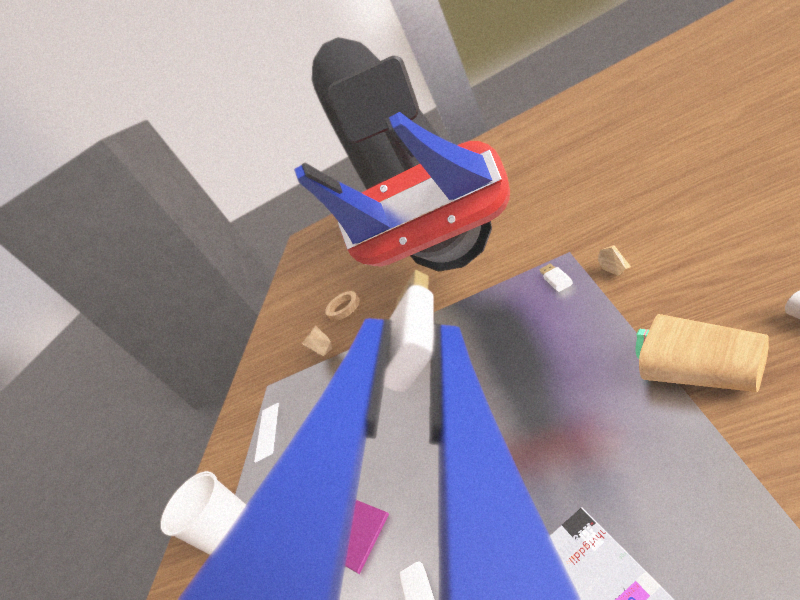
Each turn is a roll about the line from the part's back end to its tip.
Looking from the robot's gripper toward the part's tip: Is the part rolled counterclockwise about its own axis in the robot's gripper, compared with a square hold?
no
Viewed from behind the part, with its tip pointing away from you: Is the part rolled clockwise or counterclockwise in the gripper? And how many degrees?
clockwise, 24 deg
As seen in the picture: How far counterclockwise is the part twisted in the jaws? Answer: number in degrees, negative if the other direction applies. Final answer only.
-24
